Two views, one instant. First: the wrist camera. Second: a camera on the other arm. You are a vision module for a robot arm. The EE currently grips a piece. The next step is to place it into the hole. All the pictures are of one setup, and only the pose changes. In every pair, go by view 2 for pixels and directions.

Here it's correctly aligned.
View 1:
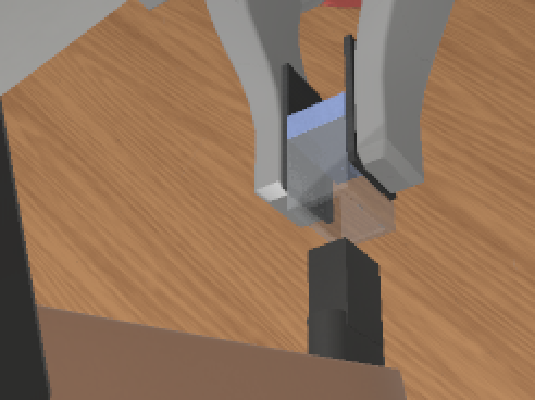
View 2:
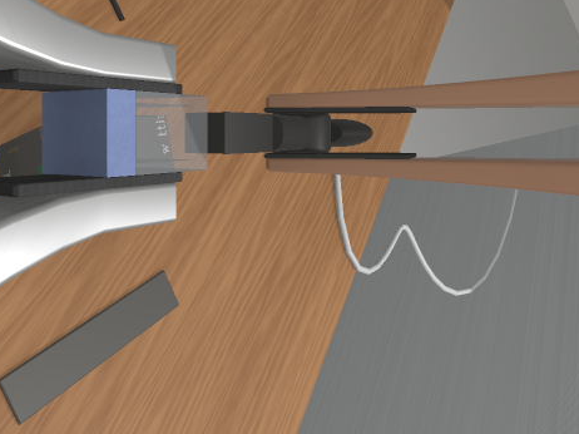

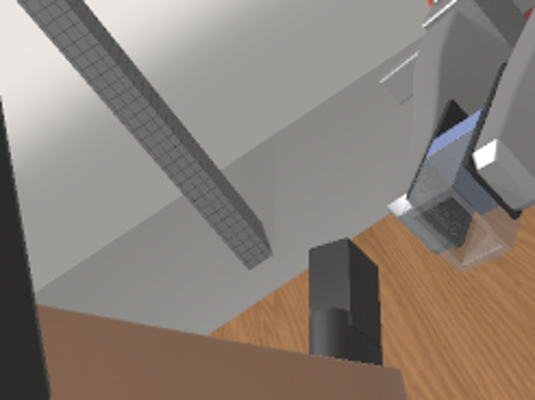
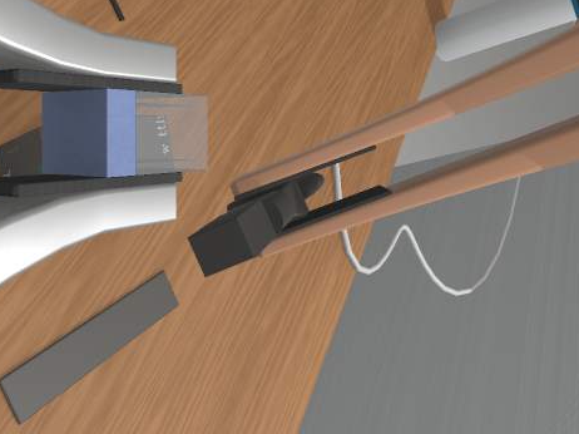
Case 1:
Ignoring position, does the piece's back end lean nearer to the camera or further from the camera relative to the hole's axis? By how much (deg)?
20° further
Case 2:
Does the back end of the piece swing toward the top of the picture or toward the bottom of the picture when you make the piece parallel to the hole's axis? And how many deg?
8° down
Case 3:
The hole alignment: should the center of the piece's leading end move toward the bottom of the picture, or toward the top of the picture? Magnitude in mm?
24.4 mm up
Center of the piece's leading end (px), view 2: [220, 248]
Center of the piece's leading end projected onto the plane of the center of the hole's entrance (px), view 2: [208, 251]
